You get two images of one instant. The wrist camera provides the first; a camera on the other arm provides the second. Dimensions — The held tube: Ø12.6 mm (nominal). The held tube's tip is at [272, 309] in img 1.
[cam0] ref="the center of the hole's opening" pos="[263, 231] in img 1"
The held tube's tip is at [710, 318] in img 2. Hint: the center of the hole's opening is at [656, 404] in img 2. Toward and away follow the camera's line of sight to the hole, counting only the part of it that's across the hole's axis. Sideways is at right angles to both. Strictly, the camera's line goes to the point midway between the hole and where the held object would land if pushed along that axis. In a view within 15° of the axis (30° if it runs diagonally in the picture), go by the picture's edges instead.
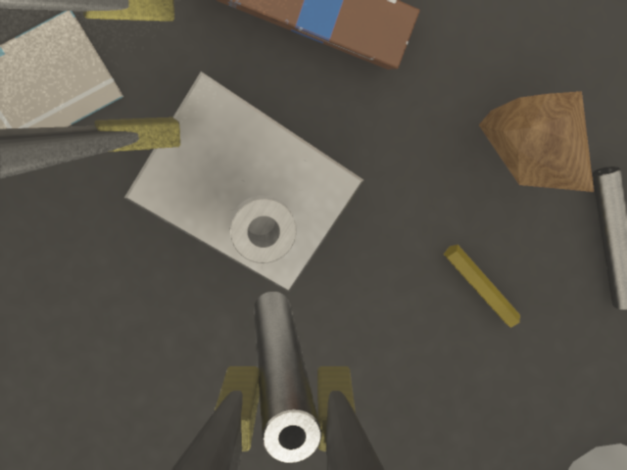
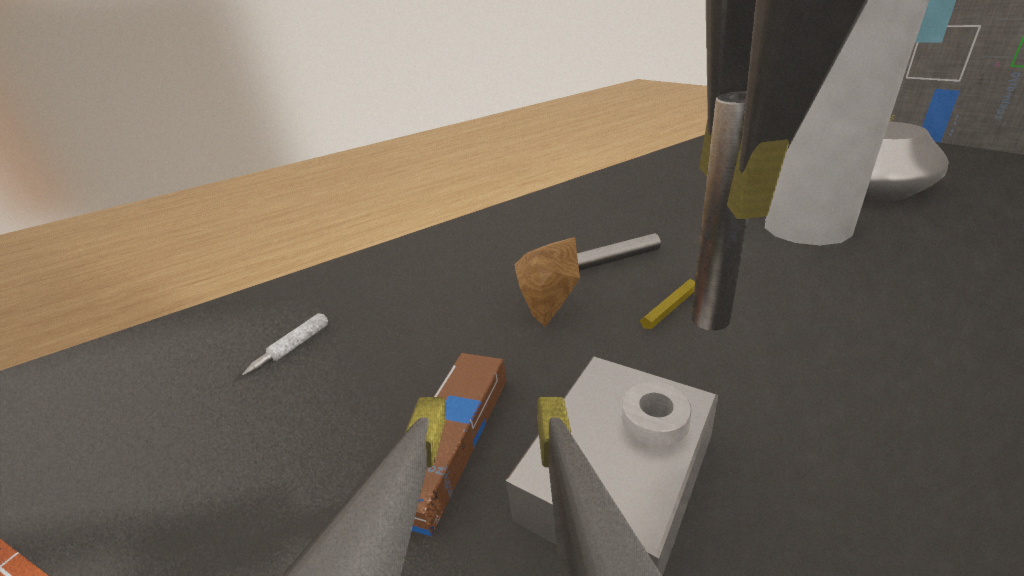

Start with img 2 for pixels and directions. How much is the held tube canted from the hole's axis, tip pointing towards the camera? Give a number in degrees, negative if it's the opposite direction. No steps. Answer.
-2

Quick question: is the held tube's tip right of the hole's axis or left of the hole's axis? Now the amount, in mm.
right, 15 mm

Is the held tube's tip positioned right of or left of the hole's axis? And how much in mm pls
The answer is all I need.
right, 15 mm

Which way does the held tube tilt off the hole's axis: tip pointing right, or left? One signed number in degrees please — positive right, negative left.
0

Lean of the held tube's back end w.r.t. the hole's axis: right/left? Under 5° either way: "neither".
neither
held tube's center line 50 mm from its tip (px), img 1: [283, 382]
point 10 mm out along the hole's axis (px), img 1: [265, 238]
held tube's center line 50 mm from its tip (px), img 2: [729, 183]
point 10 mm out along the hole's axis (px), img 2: [657, 386]
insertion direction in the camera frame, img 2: [0.11, 0.84, 0.53]
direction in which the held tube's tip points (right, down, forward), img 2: [0.12, 0.82, 0.56]
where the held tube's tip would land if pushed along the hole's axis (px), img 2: [698, 402]
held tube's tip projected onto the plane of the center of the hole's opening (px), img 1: [263, 270]

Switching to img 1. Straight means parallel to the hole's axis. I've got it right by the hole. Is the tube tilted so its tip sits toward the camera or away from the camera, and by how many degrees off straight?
Tip away from the camera, 2°

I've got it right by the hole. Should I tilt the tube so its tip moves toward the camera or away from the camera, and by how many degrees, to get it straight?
Tip toward the camera, 2°
